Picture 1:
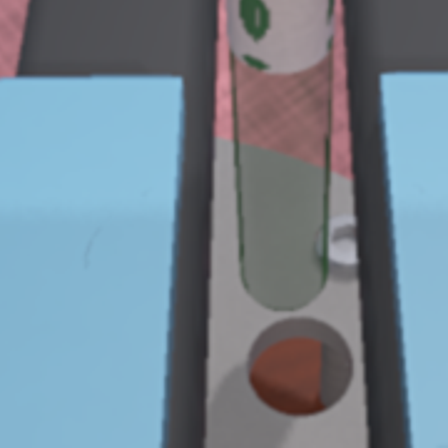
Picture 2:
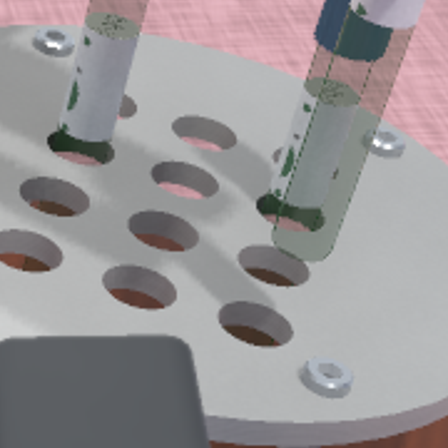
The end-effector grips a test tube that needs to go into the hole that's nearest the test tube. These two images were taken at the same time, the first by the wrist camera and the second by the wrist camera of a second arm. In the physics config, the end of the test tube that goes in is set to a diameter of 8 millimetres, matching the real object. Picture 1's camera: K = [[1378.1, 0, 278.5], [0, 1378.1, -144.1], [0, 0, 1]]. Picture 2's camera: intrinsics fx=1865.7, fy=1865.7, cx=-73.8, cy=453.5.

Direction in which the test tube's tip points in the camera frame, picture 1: [0.01, 0.75, 0.66]
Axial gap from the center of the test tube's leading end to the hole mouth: 12.7 mm
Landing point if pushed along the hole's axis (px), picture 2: (271, 325)
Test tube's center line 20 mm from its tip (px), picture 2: (348, 110)
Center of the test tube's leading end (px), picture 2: (300, 246)
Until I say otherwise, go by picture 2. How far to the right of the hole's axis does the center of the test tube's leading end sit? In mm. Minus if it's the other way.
2.1
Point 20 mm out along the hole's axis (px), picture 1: (300, 247)
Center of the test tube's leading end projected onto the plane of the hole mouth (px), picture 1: (285, 348)
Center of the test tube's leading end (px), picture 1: (284, 275)
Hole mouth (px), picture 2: (255, 324)
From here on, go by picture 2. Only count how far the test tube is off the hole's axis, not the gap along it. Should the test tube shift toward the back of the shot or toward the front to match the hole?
Toward the front
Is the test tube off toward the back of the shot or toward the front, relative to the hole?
Toward the back
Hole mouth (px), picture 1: (300, 365)
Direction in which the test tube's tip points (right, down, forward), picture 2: [-0.17, 0.77, 0.62]
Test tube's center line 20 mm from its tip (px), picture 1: (282, 140)
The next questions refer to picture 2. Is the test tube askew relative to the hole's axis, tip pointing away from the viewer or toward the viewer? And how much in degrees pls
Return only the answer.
0°
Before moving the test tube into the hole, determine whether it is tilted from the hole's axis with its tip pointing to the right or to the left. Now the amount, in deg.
0°
